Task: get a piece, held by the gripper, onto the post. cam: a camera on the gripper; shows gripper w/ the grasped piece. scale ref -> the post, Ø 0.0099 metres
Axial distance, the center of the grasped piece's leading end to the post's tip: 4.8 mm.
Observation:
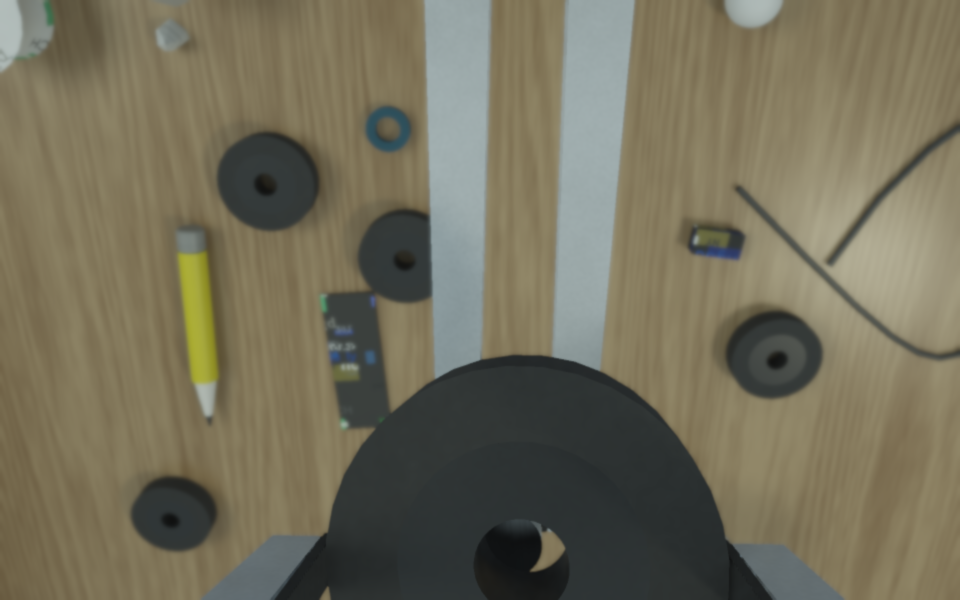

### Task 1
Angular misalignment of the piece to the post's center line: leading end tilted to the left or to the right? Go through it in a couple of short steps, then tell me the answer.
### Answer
Leading end at (526, 529)
10 mm back along its center line: (522, 556)
If it were straight, that would be at (526, 556)
The difference has a component of 4.1 px to the left
At about 7.52 px/mm, that's 4.1 / 7.52 = 0.5 mm
Its rear end leans asin(0.5 / 10) = 3° that way, so its leading end points to the right
Final answer: Right
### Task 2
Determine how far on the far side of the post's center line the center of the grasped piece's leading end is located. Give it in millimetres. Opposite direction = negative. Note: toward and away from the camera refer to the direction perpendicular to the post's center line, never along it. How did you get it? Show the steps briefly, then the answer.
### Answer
Leading end at (526, 529), post at (510, 545)
Gap along the axis ≈ 4.8 mm
Pushed straight on, it lands at (526, 518)
Its miss has a component of 27.9 px nearer to the camera
Scale that way ≈ 6.42 px/mm
Offset = 27.9 / 6.42 = 4.3 mm
Final answer: -4.3
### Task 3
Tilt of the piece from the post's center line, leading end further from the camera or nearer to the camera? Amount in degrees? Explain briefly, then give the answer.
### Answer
If it were straight, the piece would be seen about 20° from end-on
It's seen about 20° from end-on
Its rear end leans 20 - 20 = 0°
Final answer: 0°
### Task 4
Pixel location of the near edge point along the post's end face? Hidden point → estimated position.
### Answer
(510, 514)
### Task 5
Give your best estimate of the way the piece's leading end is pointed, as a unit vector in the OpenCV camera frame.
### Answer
[0.11, -0.03, 0.99]
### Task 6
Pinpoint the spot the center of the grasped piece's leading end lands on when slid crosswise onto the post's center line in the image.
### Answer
(509, 558)
